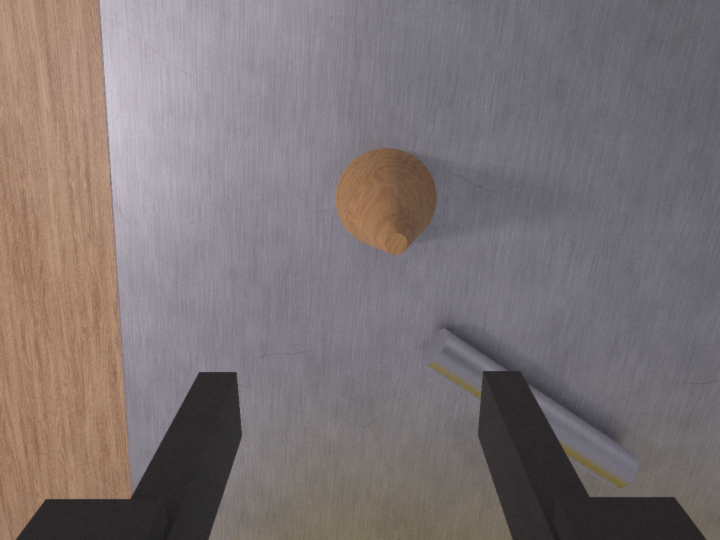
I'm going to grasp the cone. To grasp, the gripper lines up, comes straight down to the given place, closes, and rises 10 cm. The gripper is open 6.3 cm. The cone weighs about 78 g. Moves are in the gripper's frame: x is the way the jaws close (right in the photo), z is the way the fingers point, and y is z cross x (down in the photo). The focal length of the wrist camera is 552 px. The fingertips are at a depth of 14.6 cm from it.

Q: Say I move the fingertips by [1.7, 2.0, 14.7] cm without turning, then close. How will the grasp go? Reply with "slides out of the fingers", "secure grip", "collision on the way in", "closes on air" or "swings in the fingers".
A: closes on air

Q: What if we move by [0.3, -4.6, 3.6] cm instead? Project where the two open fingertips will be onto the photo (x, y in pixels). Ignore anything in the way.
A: [264, 202] and [475, 202]

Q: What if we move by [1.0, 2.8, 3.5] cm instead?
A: [296, 416] and [481, 415]

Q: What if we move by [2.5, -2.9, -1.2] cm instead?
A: [329, 318] and [608, 317]

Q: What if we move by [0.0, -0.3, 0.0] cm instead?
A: [239, 390] and [480, 390]

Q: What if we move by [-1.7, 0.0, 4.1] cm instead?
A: [213, 334] and [401, 333]

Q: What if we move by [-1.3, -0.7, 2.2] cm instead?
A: [210, 340] and [422, 339]
